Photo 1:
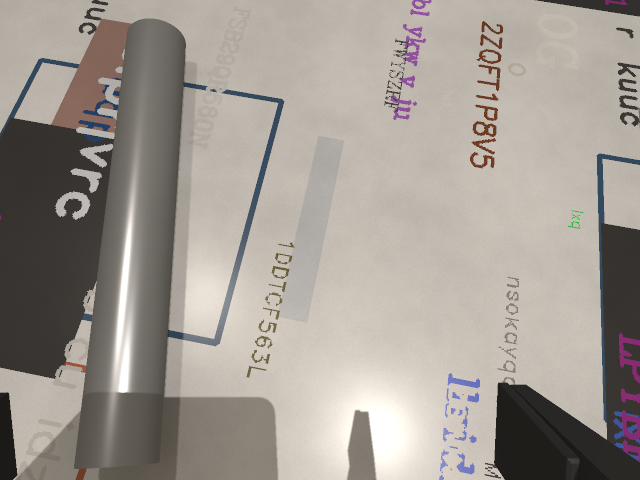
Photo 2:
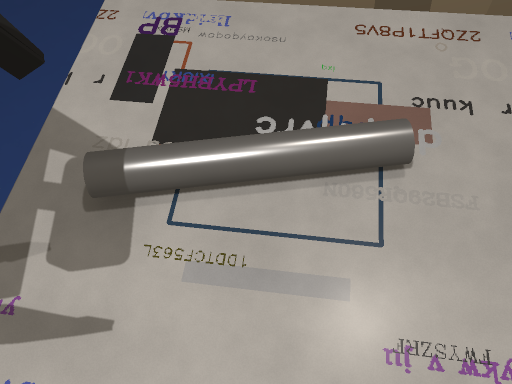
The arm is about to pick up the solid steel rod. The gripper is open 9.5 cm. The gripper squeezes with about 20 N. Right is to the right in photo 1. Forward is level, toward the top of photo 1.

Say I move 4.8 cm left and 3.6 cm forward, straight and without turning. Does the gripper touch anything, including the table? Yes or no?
No

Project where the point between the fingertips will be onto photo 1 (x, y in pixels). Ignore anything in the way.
[49, 255]

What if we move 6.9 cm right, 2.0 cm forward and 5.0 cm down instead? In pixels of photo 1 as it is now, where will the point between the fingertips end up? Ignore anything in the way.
[497, 361]

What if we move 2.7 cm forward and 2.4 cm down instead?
[271, 318]
